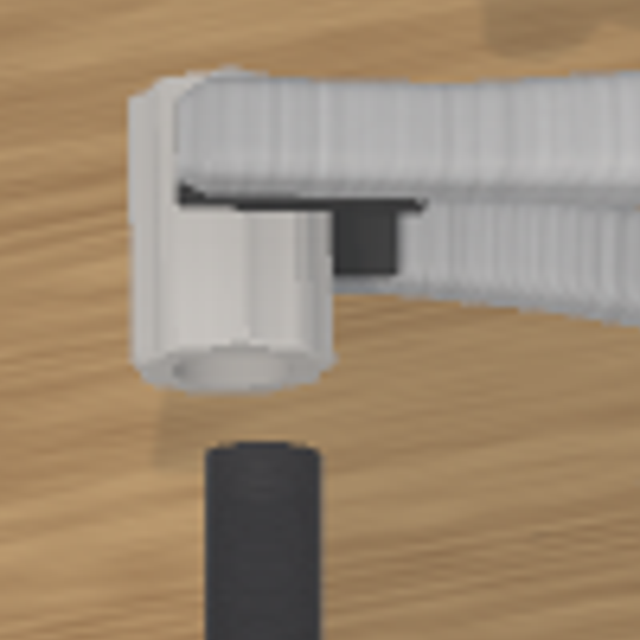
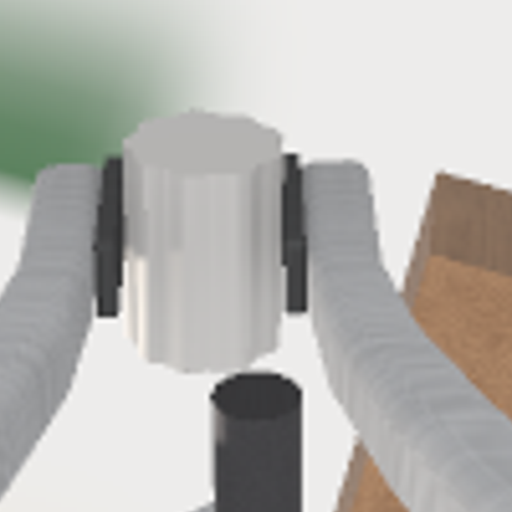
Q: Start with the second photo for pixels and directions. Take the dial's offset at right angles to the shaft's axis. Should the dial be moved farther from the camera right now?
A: No
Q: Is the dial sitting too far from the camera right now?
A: Yes
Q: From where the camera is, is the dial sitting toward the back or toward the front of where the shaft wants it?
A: back
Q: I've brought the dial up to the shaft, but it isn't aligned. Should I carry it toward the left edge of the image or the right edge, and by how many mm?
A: The right edge, 5 mm
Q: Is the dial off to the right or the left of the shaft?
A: It's off to the left.
